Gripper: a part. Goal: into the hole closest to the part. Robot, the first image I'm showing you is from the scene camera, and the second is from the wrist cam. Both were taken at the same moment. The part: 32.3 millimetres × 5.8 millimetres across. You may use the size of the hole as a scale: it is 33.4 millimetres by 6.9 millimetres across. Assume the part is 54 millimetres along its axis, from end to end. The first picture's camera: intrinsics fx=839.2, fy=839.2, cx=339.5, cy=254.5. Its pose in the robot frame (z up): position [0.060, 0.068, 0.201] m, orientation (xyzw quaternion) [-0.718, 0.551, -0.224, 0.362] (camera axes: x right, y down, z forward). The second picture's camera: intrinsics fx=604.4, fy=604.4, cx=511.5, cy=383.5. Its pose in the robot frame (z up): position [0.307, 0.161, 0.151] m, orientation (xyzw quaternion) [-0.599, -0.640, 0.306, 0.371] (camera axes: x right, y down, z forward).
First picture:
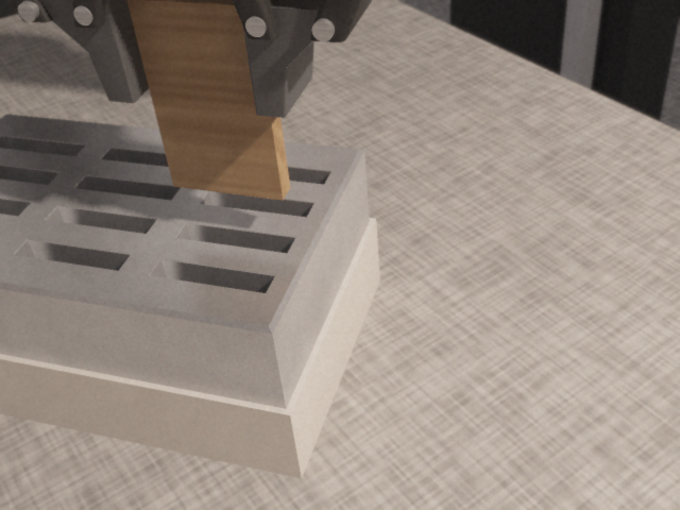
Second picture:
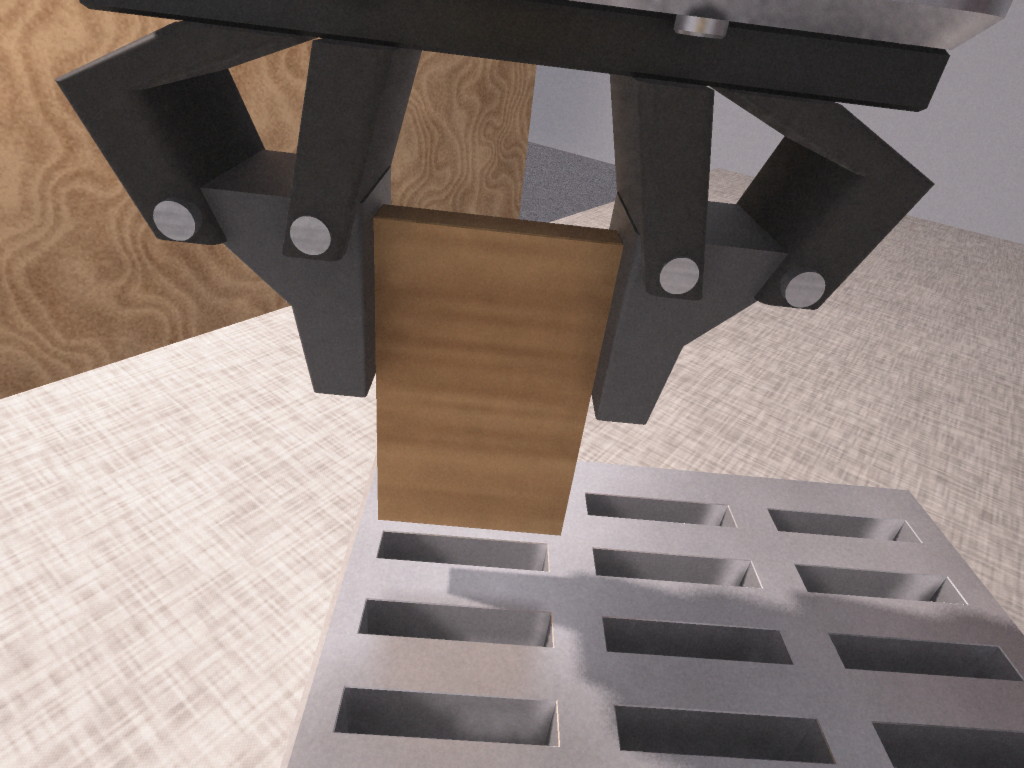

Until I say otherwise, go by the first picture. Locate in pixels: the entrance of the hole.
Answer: (235,237)
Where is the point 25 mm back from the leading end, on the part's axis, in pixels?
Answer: (215,107)
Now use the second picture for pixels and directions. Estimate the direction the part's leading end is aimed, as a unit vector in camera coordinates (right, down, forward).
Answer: [-0.11, 0.84, 0.54]
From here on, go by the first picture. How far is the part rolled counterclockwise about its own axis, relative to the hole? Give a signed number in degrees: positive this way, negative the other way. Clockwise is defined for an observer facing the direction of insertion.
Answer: 0
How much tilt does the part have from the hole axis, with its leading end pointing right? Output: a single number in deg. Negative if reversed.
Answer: 0
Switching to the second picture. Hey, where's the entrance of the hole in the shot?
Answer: (464,550)
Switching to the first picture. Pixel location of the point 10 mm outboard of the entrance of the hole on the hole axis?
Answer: (229,208)
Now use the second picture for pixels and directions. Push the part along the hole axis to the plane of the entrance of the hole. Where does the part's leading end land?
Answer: (465,568)
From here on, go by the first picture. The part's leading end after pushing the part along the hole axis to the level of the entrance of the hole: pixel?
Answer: (239,227)
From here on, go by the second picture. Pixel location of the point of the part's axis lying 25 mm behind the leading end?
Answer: (482,403)
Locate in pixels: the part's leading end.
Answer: (471,516)
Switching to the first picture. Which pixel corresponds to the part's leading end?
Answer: (231,187)
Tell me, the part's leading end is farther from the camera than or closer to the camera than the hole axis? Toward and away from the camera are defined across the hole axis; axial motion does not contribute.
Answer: Farther
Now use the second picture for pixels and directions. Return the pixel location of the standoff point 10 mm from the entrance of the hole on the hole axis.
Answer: (468,514)
